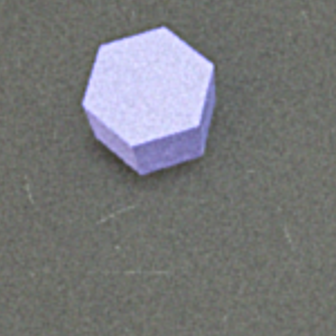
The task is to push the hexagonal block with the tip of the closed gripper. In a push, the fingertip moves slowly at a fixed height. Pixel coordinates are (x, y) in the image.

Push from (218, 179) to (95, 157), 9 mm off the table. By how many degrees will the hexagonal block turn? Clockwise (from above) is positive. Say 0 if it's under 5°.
17
